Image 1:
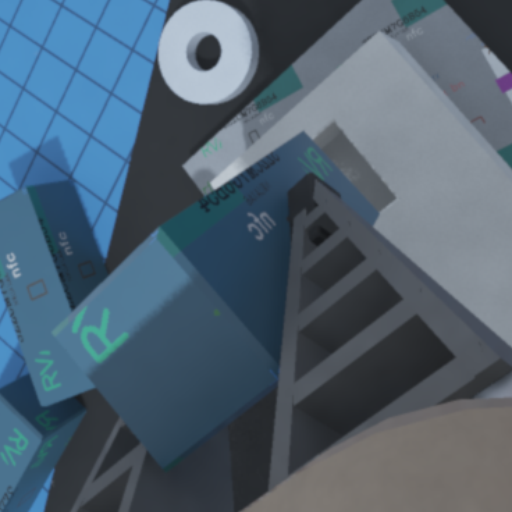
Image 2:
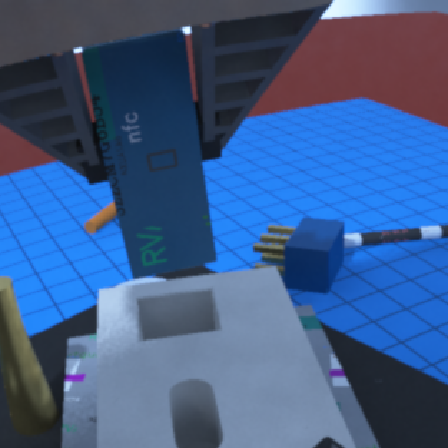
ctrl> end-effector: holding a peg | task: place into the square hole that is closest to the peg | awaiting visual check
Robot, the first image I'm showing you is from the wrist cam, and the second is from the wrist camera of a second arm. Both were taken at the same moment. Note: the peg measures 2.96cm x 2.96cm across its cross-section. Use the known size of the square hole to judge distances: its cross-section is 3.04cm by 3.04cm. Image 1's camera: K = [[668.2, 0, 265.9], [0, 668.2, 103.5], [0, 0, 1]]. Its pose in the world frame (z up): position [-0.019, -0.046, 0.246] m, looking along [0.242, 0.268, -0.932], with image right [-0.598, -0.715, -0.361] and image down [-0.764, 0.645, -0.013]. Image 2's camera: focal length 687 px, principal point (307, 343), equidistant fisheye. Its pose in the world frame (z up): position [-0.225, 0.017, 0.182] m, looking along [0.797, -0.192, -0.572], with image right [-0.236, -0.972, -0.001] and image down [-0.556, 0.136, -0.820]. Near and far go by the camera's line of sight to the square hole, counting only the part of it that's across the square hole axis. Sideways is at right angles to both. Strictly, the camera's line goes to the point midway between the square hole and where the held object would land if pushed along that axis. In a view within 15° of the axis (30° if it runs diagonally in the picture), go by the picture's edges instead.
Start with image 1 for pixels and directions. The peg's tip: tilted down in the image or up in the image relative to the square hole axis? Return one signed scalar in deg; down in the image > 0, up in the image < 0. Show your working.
Tip at (304, 204)
50 mm back along its center line: (237, 275)
If it were straight, that would be at (228, 236)
The difference has a component of 39.7 px down in the image
At about 5.01 px/mm, that's 39.7 / 5.01 = 7.9 mm
Its tail end leans asin(7.9 / 50) = 9° that way, so its tip points up in the image
Answer: -9
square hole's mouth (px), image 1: (328, 189)
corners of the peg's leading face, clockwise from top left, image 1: (237, 198), (304, 135), (375, 212), (303, 272)
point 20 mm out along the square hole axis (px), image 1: (308, 197)
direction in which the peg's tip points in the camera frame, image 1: [0.33, -0.15, 0.93]
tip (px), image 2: (170, 248)
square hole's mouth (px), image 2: (177, 312)
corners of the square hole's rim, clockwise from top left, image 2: (136, 298), (211, 288), (221, 328), (139, 340)
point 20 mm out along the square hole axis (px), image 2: (171, 266)
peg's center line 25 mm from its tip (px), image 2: (158, 189)
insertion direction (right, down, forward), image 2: [0.00, 0.82, 0.57]
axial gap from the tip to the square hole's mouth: 28.3 mm
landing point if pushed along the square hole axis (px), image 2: (178, 315)
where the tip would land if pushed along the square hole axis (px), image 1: (332, 193)
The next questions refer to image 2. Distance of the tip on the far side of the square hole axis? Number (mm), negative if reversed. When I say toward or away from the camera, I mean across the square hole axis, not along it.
-1.7
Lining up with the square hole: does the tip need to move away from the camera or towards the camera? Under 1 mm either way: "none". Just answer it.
away
